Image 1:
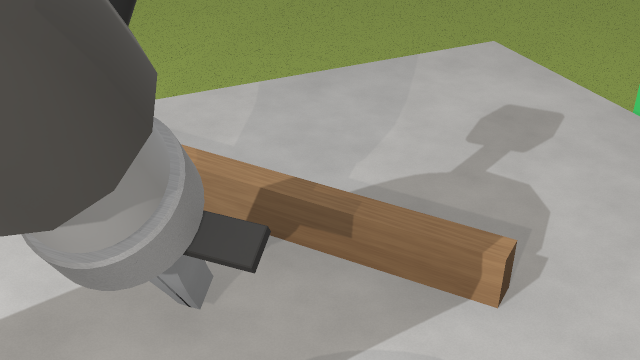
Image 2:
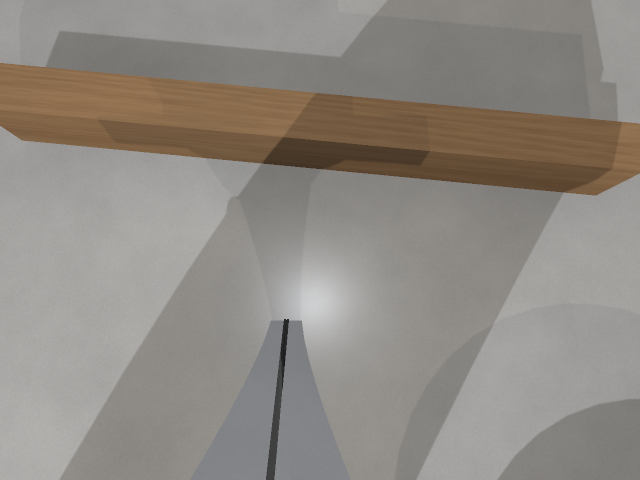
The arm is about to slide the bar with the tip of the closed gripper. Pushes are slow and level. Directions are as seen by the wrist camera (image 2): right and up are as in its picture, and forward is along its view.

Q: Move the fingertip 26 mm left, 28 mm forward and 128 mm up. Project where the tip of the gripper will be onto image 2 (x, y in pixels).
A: (232, 29)

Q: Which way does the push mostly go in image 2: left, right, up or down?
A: up

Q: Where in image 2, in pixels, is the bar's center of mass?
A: (309, 132)

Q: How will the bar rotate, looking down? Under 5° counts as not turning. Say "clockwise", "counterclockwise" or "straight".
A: clockwise
